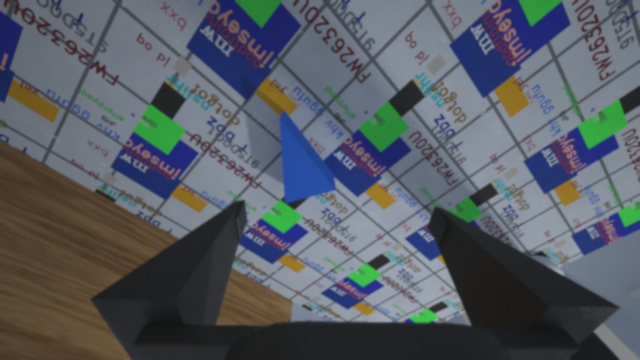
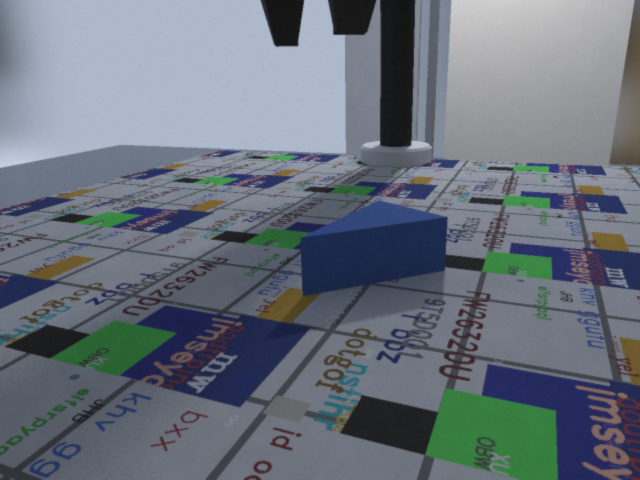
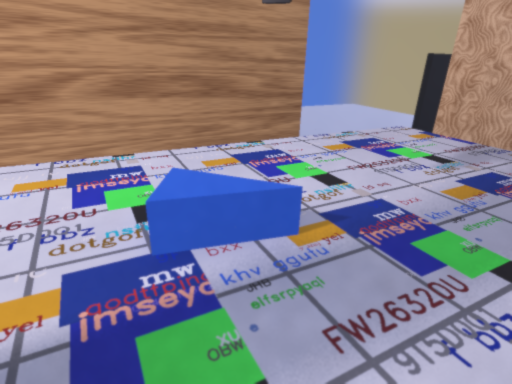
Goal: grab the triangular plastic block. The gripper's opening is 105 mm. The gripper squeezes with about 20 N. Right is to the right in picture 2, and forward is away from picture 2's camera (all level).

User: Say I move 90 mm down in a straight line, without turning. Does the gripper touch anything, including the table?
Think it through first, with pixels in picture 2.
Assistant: Path of the gripper's tip: (312, 41) to (317, 203)
Height above the table: 128 mm to 38 mm
Nothing is in the way.
Answer: No.
